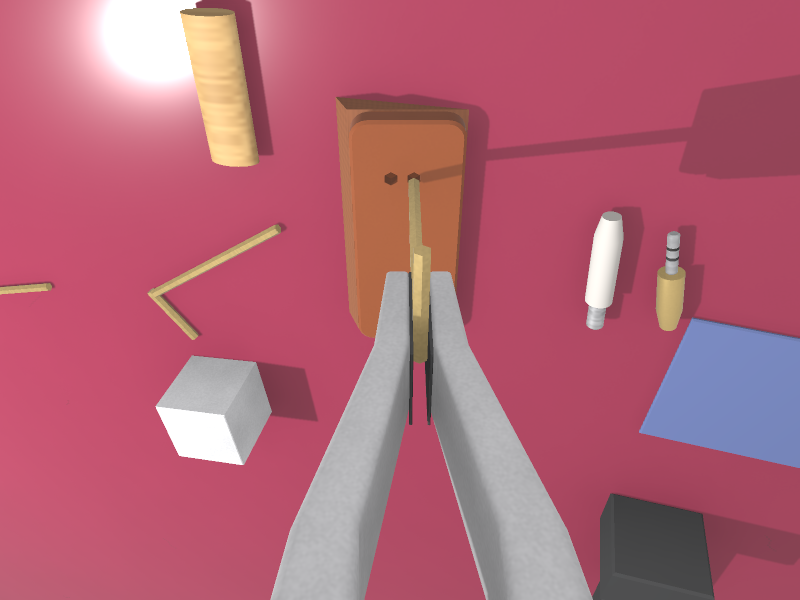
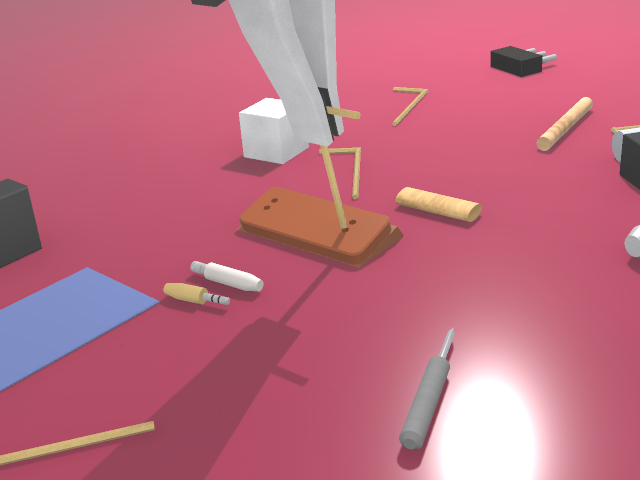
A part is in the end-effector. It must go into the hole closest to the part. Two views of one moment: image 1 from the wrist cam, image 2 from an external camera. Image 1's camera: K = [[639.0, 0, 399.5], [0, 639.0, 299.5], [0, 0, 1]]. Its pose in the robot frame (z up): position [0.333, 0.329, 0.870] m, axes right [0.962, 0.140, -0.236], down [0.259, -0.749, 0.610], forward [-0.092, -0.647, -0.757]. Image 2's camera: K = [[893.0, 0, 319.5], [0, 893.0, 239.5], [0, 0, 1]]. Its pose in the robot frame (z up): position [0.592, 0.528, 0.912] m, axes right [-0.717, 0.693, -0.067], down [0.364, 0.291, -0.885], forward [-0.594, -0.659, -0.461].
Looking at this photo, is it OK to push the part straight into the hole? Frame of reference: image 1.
Yes. It's lined up and straight, so push it straight in.
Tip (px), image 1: (413, 182)
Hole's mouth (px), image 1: (414, 178)
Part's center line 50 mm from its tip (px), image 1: (417, 287)
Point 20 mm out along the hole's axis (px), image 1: (415, 214)
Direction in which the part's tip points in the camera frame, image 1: [0.00, -0.63, 0.78]
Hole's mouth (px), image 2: (345, 230)
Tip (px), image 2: (344, 226)
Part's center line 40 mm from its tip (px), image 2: (328, 162)
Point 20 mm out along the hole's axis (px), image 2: (337, 199)
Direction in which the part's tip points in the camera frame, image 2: [0.21, 0.76, 0.61]
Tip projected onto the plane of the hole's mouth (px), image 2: (344, 229)
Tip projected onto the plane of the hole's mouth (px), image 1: (413, 179)
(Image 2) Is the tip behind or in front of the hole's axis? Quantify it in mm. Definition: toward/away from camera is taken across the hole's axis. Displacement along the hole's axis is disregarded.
0 mm
